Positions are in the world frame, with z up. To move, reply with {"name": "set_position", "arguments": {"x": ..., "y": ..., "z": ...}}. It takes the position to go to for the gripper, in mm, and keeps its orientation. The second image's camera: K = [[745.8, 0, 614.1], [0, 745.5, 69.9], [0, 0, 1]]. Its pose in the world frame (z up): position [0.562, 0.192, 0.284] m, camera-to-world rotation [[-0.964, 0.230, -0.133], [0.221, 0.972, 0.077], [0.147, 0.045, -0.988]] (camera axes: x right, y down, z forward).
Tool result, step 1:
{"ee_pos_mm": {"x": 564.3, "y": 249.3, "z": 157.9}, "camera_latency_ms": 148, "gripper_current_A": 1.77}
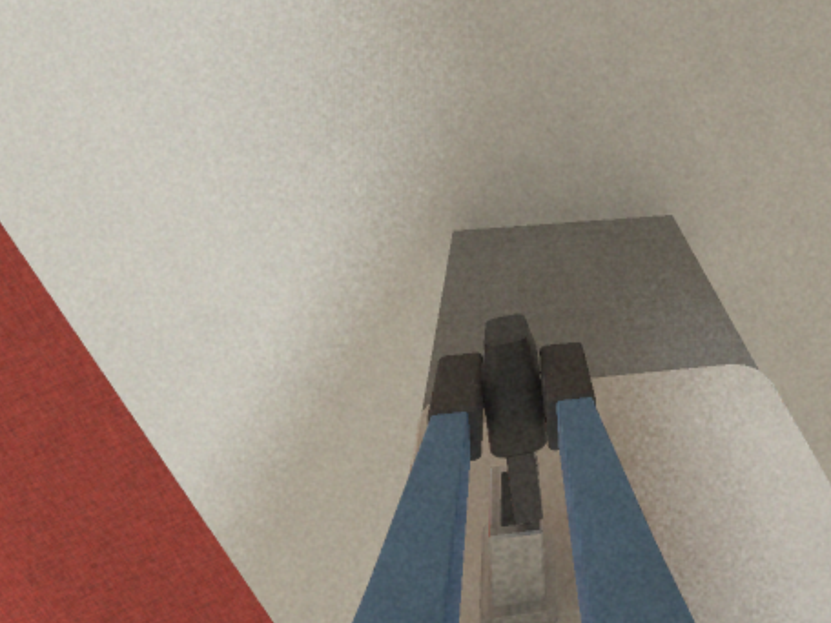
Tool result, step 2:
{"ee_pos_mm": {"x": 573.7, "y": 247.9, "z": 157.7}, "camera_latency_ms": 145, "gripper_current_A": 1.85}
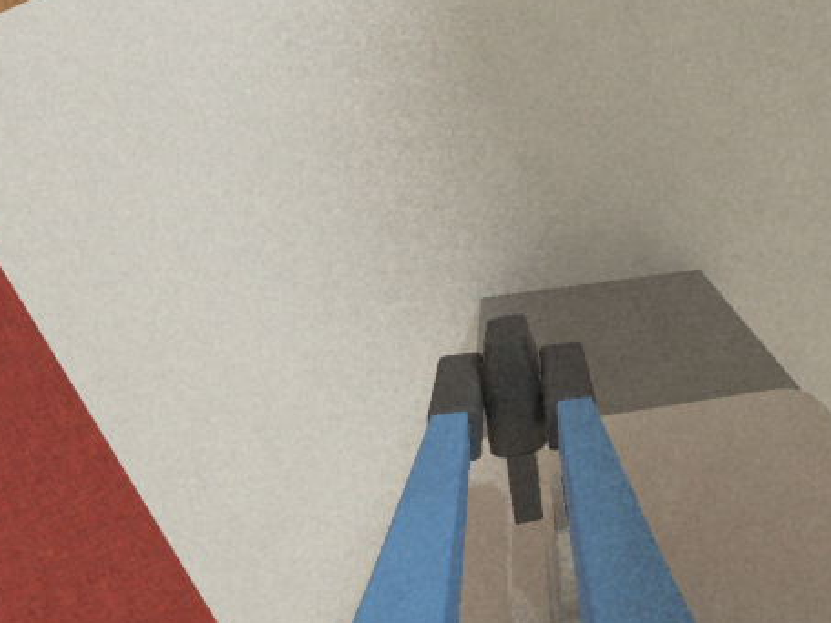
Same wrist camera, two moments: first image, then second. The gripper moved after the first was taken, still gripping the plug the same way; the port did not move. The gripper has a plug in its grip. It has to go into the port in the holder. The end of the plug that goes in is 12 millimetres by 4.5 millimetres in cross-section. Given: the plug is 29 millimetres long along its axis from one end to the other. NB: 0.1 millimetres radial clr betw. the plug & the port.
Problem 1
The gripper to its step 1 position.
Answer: {"name": "set_position", "arguments": {"x": 564.3, "y": 249.3, "z": 157.9}}
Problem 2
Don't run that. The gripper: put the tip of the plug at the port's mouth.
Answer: {"name": "set_position", "arguments": {"x": 565.6, "y": 249.3, "z": 158.4}}
